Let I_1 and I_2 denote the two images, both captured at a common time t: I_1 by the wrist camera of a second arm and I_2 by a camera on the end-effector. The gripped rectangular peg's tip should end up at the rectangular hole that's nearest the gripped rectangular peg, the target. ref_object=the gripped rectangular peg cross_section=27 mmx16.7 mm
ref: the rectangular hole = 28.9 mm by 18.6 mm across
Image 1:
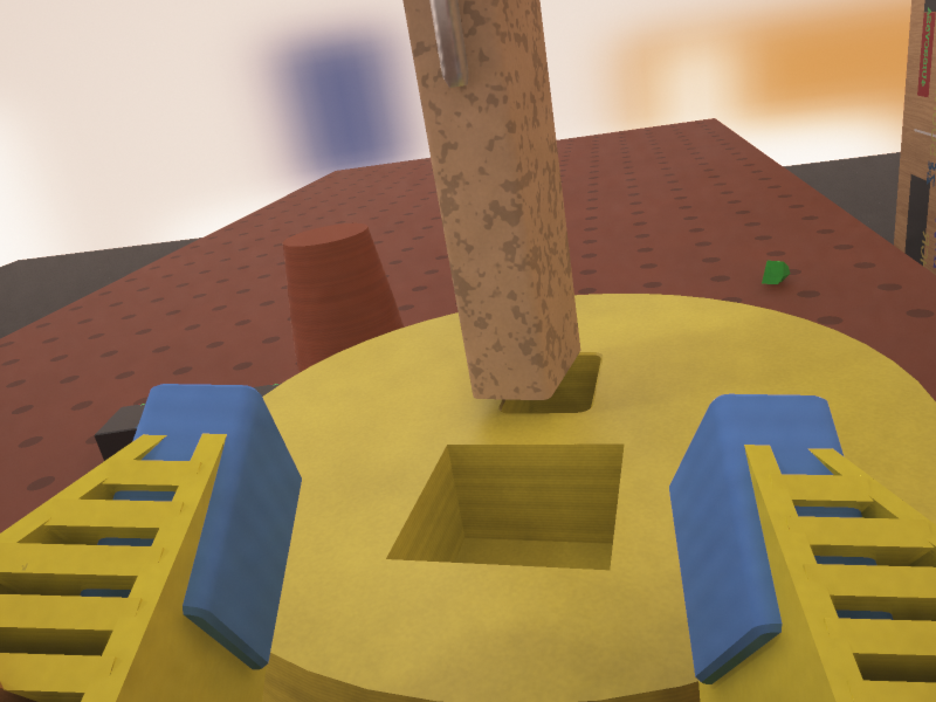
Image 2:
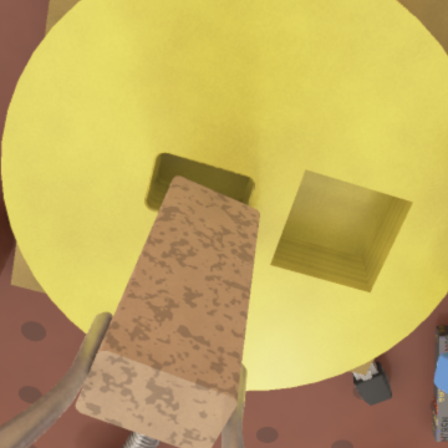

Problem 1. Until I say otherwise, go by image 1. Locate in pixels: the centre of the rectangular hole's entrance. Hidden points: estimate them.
(553, 380)

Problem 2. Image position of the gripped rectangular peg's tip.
(529, 371)

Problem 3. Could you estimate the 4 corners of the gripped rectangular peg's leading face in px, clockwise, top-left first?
(513, 348), (582, 347), (549, 400), (470, 398)

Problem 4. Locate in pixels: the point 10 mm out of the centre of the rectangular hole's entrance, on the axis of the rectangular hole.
(548, 338)

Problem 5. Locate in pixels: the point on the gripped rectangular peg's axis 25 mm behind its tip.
(512, 258)

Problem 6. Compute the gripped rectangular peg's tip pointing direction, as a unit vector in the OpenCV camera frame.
[0.16, 0.92, 0.35]

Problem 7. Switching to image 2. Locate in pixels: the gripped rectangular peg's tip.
(208, 216)

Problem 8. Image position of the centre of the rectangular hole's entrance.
(199, 193)

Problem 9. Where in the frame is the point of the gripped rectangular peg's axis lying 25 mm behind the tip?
(195, 260)

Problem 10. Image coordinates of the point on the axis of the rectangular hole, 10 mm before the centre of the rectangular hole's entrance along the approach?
(195, 208)

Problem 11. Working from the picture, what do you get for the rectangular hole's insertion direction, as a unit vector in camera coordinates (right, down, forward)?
[0.01, -0.49, 0.87]

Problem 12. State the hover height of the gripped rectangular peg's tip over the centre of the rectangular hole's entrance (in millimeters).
4

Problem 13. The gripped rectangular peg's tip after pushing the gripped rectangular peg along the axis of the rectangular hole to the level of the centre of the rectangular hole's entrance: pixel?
(209, 209)

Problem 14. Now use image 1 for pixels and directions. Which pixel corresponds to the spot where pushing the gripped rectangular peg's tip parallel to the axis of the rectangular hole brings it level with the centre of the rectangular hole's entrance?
(531, 389)

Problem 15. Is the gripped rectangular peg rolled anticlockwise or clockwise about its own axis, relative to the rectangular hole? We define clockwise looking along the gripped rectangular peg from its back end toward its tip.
clockwise

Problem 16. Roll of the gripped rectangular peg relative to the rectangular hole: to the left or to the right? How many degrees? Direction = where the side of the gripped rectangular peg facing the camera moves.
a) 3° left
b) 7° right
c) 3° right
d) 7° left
d

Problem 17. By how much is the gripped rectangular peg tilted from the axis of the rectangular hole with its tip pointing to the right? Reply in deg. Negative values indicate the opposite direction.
1

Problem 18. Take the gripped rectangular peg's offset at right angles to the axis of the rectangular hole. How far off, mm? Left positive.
5 mm

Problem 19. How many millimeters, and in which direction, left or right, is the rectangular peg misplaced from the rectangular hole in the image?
5 mm, left

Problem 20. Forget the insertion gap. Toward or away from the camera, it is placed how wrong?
Too much toward the camera

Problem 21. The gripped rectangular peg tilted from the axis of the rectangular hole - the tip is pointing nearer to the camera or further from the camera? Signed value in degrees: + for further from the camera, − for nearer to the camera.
-2

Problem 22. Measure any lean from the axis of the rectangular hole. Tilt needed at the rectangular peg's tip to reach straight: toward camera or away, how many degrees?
Away, 2°

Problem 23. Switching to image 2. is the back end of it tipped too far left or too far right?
left

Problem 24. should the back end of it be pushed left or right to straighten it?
right
